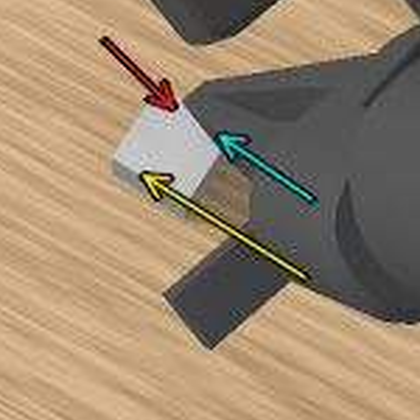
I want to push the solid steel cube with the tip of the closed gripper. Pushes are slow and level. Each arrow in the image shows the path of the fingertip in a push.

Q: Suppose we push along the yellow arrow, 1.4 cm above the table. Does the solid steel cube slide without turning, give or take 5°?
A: No.

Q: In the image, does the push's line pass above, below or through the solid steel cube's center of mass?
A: Below it

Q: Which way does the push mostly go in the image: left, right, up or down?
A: left

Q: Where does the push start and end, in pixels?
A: From (305, 277) to (145, 176)
